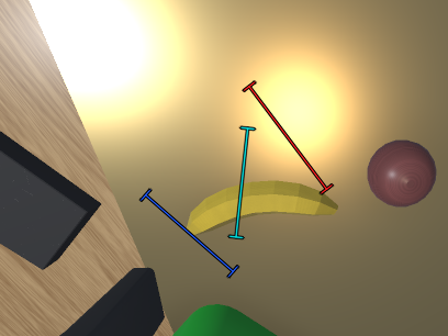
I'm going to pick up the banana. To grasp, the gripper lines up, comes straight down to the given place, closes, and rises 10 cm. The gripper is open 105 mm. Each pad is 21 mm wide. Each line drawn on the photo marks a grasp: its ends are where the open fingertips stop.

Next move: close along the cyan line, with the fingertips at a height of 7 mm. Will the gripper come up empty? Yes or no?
No
